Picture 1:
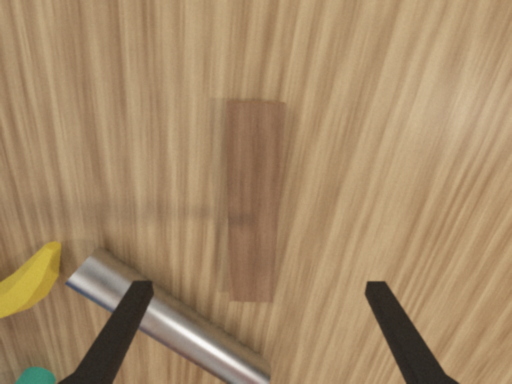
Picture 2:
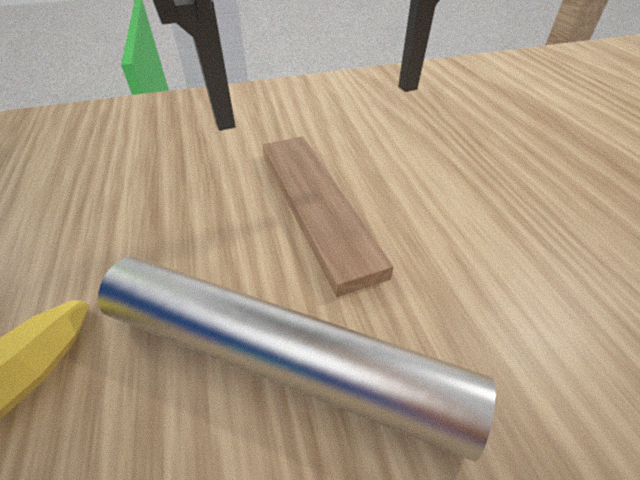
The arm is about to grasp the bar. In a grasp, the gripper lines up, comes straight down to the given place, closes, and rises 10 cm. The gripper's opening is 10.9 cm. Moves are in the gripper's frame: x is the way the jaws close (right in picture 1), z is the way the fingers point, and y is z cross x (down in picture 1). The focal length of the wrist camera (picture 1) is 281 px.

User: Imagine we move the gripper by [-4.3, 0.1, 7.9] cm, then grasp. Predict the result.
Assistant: A finger hits the bar on the way in.

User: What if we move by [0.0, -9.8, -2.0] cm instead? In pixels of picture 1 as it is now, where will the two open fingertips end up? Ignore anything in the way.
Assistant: [82, 88] and [437, 86]

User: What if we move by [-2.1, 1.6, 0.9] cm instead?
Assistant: [125, 297] and [318, 298]

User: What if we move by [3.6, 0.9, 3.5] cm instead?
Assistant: [229, 259] and [401, 260]

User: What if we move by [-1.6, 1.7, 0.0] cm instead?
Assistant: [127, 311] and [330, 312]

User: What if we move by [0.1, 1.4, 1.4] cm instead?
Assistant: [165, 288] and [354, 288]

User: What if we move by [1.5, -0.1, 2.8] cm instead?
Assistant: [193, 253] and [374, 254]

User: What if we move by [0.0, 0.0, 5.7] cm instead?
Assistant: [180, 229] and [337, 229]

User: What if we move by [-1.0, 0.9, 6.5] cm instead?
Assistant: [171, 233] and [319, 233]
